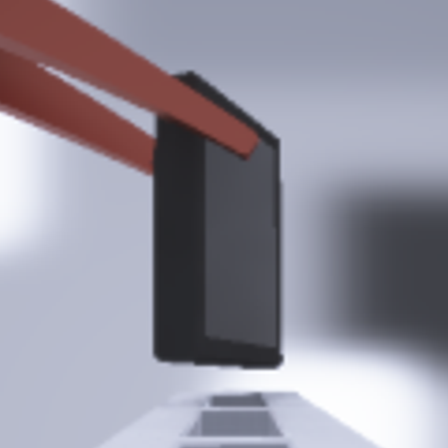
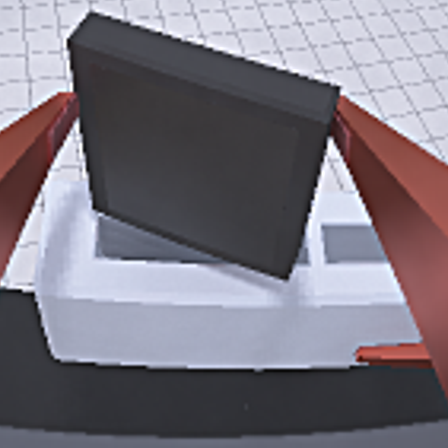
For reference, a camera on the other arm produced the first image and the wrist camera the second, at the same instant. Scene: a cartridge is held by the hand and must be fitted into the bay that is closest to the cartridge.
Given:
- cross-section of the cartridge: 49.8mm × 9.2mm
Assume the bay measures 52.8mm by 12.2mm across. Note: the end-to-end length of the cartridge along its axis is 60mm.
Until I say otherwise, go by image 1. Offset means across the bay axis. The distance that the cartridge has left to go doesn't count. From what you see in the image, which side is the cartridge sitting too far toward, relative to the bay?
The left

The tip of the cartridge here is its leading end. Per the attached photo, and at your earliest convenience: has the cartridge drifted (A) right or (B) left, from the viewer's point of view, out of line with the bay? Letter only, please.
B

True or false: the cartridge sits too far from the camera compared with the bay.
True

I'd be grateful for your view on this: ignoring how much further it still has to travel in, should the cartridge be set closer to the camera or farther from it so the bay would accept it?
closer

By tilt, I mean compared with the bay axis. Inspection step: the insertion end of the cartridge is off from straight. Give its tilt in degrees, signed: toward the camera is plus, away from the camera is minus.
3°
